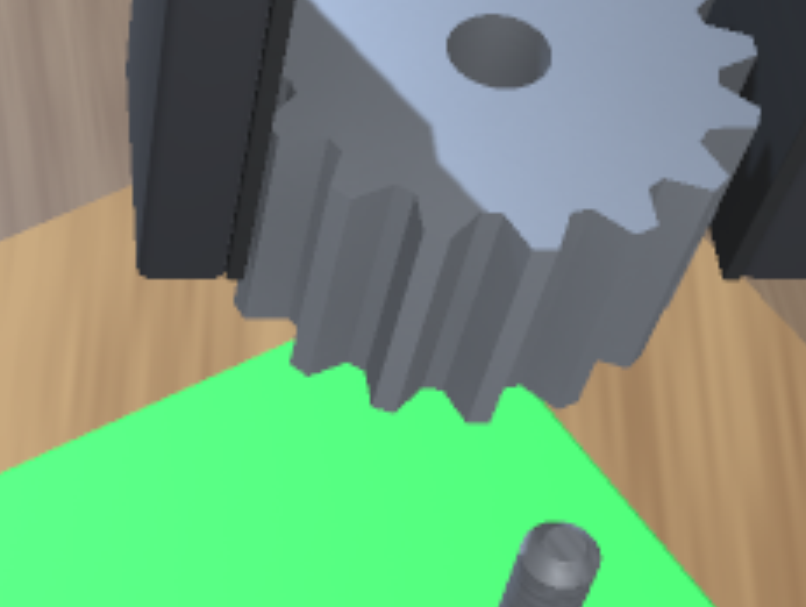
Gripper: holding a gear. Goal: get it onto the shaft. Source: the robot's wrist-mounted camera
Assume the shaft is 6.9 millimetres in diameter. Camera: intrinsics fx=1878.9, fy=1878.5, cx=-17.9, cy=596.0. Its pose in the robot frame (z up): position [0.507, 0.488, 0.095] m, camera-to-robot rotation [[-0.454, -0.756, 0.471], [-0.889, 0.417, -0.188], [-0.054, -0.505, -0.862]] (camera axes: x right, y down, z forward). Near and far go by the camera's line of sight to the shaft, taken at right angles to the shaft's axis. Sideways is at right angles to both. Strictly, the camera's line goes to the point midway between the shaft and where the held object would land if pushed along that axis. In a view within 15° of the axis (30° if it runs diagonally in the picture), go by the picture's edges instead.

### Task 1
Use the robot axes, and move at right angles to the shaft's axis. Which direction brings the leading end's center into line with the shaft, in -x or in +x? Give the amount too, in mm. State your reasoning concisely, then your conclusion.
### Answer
Move right ≈ 16.7 mm, along [-0.75, -0.66, 0.00]
Move away from the camera ≈ -4.2 mm, along [0.66, -0.75, 0.00]
x: 16.7 × -0.75 + -4.2 × 0.66 = -15.3 mm
So: 15.3 mm -x
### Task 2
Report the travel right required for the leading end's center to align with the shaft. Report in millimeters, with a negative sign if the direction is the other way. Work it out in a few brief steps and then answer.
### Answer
Leading end at (440, 237), shaft at (564, 544)
Gap along the axis ≈ 29.3 mm
Pushed straight on, it lands at (390, 454)
Its miss has a component of 193.5 px left
Scale that way ≈ 11.6 px/mm
Offset = 193.5 / 11.6 = 16.7 mm
So: 16.7
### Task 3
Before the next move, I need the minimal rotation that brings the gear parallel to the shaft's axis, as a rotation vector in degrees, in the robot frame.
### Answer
[-3, 1, 0]
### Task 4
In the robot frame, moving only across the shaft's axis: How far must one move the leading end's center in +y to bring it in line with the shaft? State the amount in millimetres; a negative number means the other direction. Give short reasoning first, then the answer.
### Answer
Move right ≈ 16.7 mm, along [-0.75, -0.66, 0.00]
Move away from the camera ≈ -4.2 mm, along [0.66, -0.75, 0.00]
y: 16.7 × -0.66 + -4.2 × -0.75 = -7.9 mm
So: -7.9
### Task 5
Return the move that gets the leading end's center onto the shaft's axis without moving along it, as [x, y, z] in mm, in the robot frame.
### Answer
[-15.3, -7.9, 0.0]
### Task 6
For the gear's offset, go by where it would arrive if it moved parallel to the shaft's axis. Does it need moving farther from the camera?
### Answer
No.
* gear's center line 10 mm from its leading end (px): (469, 143)
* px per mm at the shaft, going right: 11.9
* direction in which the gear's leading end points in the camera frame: [0.00, 0.51, 0.86]
